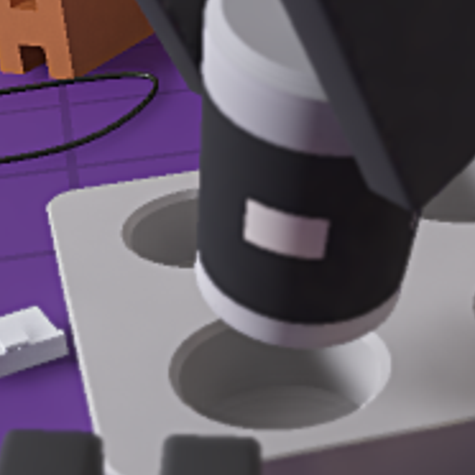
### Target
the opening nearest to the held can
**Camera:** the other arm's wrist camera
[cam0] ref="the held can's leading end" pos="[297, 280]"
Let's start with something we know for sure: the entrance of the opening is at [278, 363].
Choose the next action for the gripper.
Tilt the held can's tail end 7.4 deg left and 14.7 deg to the far side, pivoting on its lower end. Move the held can 4.0 mm left and 2.6 mm to the near side. Then slide it straight in.
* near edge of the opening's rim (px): [280, 424]
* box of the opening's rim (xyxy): [178, 311, 381, 424]
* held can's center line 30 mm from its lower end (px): [318, 138]
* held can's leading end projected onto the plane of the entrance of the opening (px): [299, 355]
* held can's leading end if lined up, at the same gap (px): [275, 288]
